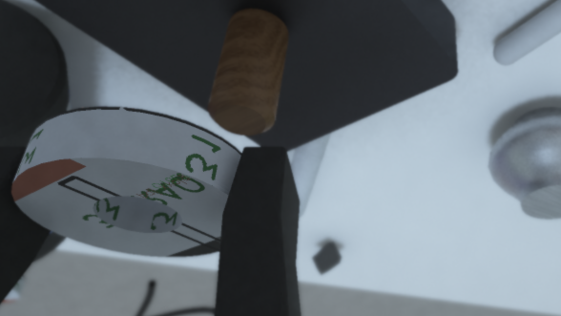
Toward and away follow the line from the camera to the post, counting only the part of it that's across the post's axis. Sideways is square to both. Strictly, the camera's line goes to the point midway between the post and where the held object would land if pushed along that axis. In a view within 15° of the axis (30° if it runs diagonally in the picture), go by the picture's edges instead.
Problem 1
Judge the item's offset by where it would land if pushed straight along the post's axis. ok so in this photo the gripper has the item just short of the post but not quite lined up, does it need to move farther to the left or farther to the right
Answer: farther to the right

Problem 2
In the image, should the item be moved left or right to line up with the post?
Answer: Right

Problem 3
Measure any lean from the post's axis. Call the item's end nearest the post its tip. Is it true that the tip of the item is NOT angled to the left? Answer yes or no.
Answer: no

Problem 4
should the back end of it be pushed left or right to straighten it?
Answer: left

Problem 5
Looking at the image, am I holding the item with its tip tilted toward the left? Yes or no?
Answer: Yes
